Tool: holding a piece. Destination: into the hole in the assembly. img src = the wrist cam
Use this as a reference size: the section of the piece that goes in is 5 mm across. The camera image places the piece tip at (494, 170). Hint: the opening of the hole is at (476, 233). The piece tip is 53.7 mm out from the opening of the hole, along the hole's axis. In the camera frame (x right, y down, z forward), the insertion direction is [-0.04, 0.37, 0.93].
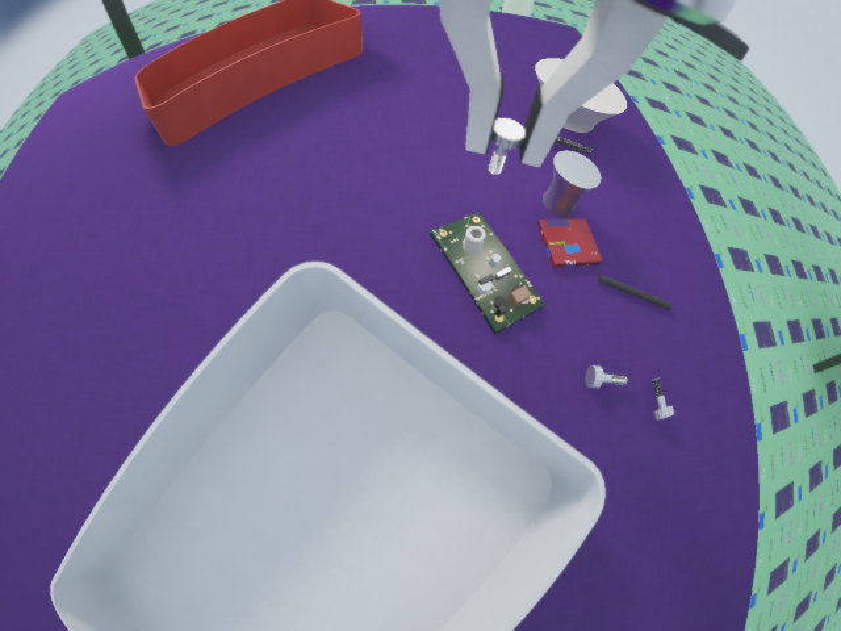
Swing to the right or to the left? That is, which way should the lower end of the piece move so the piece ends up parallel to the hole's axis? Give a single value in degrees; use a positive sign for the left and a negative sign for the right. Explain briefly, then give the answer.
Lower end at (494, 170)
20 mm back along its center line: (507, 134)
If it were straight, that would be at (505, 133)
The difference has a component of 1.8 px to the right
At about 2.78 px/mm, that's 1.8 / 2.78 = 0.6 mm
Its rear end leans asin(0.6 / 20) = 2° that way, so its lower end points to the left
So: -2
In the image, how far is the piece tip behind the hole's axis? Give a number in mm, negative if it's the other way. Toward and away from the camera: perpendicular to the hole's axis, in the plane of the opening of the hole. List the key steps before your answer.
Lower end at (494, 170), hole at (476, 233)
Gap along the axis ≈ 53.7 mm
Pushed straight in, it lands at (471, 241)
Its miss has a component of 9.6 px toward the viewer
Scale that way ≈ 1.51 px/mm
Offset = 9.6 / 1.51 = 6.4 mm
So: -6.4
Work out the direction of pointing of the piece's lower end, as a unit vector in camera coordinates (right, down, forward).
[-0.06, 0.33, 0.94]
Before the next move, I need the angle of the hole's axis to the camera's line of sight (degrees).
37 degrees
